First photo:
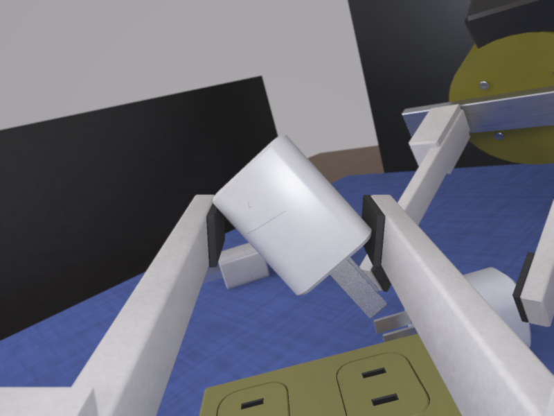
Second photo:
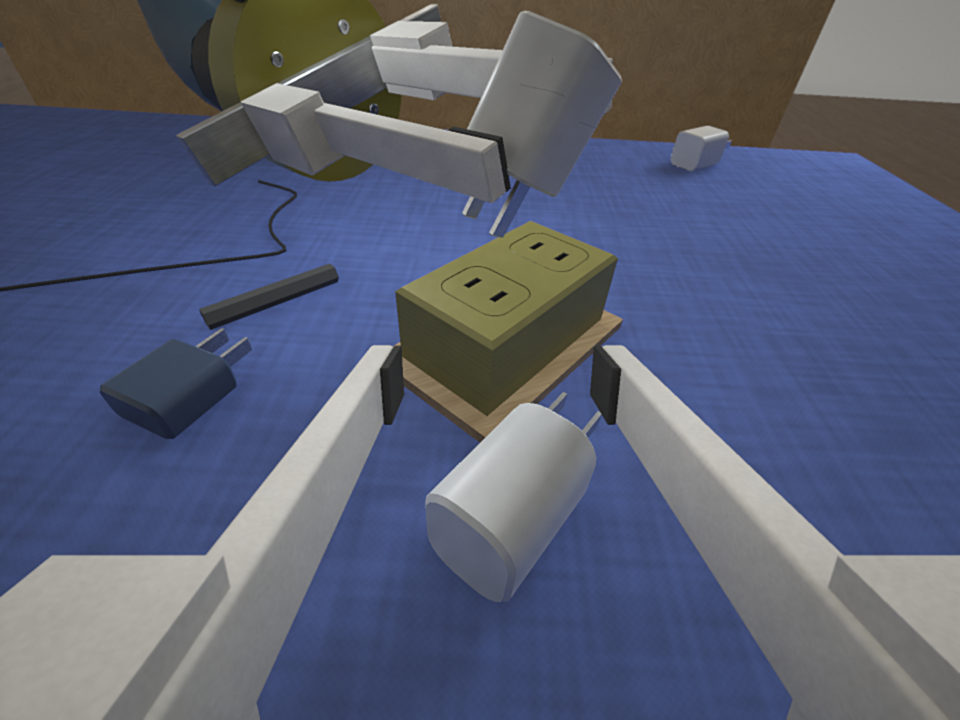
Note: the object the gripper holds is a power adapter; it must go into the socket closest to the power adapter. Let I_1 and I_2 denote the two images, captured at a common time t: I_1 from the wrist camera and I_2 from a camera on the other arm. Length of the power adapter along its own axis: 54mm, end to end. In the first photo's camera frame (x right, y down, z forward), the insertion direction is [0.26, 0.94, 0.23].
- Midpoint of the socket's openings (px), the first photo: x=379, y=385
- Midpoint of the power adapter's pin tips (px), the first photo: x=375, y=303
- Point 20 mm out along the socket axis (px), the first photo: x=365, y=329
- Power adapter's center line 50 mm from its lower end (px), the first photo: x=261, y=177
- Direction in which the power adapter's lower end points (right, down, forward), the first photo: [0.67, 0.74, 0.02]
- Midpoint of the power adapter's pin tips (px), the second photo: x=482, y=226
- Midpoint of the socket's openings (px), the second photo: x=485, y=289
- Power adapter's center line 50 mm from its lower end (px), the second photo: x=565, y=62
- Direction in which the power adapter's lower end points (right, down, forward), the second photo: [-0.46, 0.79, 0.41]
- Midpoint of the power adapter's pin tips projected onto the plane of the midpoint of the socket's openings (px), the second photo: x=478, y=295
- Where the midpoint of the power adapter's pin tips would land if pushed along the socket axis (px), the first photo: x=393, y=380

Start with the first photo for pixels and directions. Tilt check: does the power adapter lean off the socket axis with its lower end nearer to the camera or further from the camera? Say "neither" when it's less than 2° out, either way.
Nearer

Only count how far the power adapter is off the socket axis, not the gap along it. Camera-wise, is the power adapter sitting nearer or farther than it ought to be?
farther

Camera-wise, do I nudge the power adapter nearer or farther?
nearer

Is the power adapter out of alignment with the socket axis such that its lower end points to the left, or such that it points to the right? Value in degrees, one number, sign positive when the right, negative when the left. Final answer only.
+28

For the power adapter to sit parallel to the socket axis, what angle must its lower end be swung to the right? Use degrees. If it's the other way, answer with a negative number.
-28

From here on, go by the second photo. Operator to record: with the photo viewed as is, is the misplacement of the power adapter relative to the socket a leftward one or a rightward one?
Leftward

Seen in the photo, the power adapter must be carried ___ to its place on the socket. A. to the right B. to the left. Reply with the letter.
A
